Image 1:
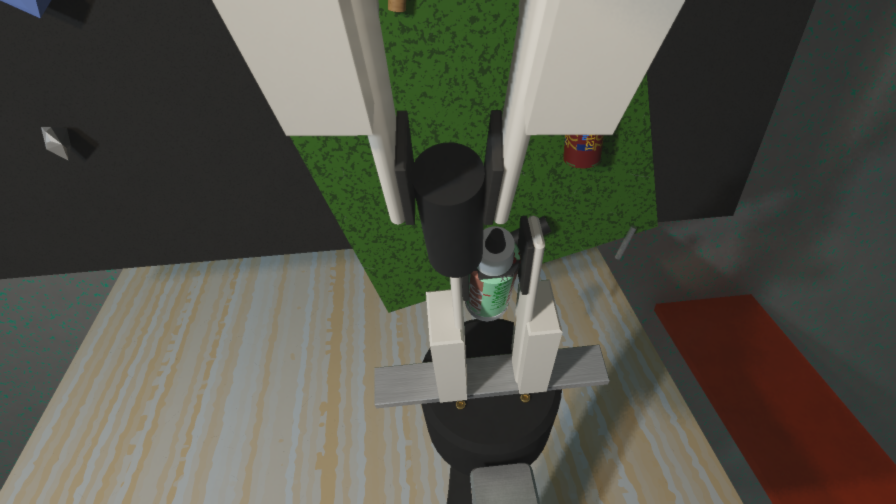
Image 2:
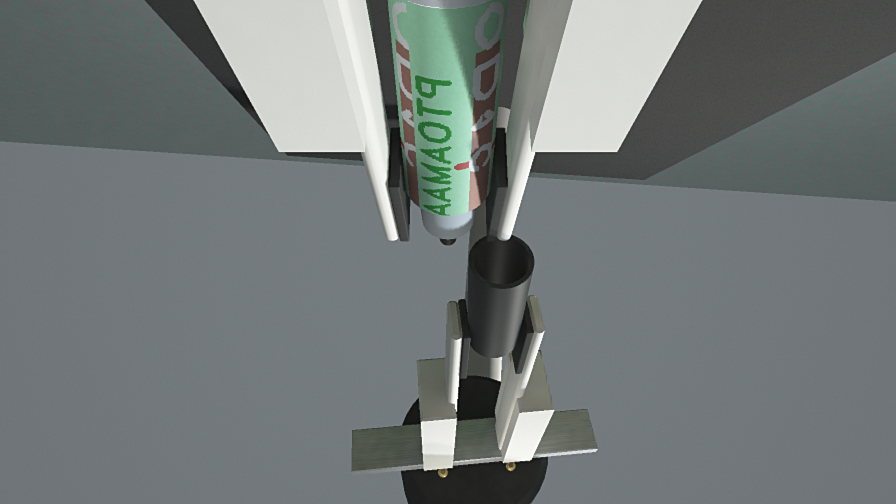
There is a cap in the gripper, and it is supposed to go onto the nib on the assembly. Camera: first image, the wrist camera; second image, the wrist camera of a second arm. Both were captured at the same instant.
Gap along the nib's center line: 2 mm
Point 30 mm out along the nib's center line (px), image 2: (448, 295)
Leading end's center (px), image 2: (501, 259)
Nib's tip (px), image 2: (448, 238)
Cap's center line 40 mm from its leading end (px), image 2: (493, 323)
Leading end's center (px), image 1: (455, 252)
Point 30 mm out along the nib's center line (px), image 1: (503, 192)
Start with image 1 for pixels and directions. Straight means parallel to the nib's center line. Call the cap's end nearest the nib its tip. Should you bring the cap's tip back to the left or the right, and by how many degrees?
The left, 1.6°
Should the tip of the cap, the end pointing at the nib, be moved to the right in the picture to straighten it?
No
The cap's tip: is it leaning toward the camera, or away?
toward
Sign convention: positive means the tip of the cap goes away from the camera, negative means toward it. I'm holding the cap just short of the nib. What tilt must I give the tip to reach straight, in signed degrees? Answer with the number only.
2.3
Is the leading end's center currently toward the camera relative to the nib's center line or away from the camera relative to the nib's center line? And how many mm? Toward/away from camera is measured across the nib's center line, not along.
Toward, 8 mm
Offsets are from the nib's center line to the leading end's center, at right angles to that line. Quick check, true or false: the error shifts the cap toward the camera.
True
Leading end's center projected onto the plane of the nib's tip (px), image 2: (501, 256)
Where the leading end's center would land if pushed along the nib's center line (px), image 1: (455, 254)
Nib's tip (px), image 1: (496, 234)
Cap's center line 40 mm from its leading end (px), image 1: (449, 190)
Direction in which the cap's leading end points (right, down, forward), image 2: [-0.02, -0.54, -0.84]
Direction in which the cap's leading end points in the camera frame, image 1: [0.05, 0.40, 0.92]
